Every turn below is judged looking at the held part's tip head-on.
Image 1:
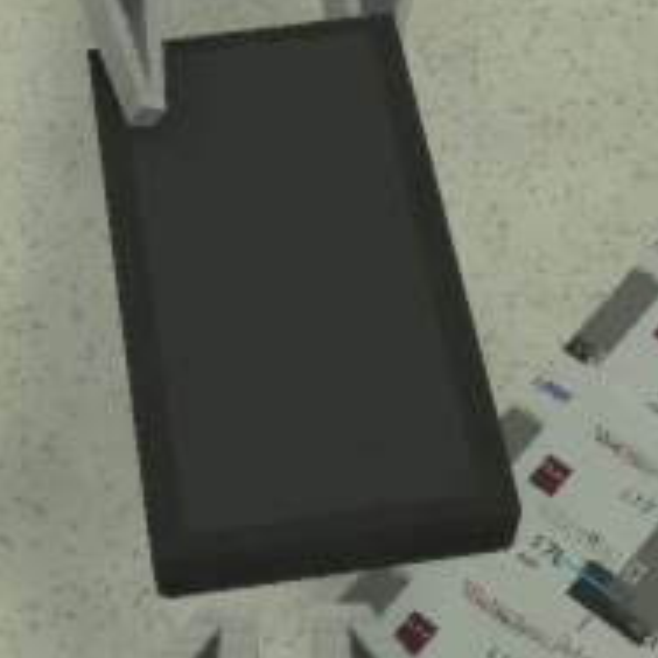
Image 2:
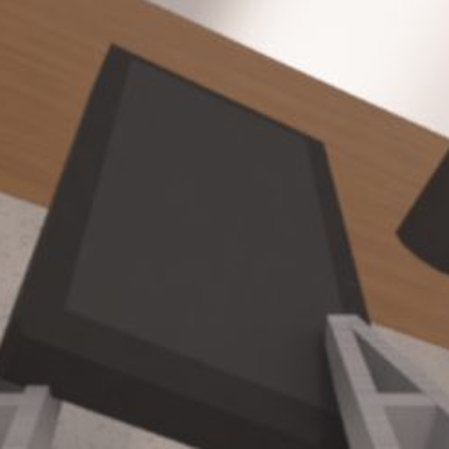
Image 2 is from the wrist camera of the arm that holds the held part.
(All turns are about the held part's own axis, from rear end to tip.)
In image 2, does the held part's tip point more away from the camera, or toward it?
Away
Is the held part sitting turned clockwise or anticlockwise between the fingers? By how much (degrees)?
Anticlockwise, 25.7°
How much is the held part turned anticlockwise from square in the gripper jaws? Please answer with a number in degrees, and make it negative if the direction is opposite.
25.7
